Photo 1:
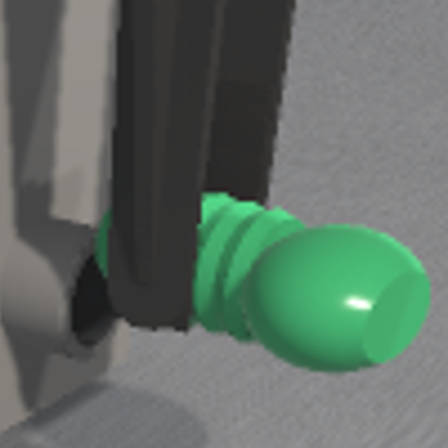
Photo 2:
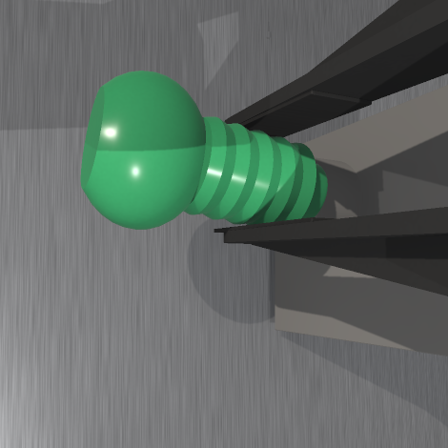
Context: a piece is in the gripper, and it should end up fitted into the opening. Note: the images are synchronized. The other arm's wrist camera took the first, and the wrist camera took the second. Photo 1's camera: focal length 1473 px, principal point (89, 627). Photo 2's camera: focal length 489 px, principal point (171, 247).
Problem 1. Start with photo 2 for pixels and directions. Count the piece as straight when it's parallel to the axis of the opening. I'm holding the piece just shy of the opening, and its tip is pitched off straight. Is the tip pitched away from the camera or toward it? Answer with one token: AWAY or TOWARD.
TOWARD
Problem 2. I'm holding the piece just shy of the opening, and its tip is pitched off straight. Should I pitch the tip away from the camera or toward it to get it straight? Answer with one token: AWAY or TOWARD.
AWAY
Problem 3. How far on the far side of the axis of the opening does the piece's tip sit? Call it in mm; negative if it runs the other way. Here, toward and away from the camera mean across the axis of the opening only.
-11.6
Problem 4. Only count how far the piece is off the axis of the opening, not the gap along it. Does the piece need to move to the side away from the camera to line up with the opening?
Yes
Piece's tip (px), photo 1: (121, 236)
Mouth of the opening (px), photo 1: (98, 296)
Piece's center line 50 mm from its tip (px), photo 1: (368, 307)
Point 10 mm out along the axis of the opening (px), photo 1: (145, 309)
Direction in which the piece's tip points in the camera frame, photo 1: [-0.78, -0.36, 0.51]
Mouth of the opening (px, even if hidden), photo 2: (290, 199)
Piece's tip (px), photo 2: (307, 193)
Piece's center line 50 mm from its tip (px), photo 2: (116, 144)
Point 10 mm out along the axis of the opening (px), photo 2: (259, 196)
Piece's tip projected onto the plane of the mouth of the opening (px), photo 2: (319, 195)
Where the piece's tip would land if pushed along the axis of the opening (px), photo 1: (103, 232)
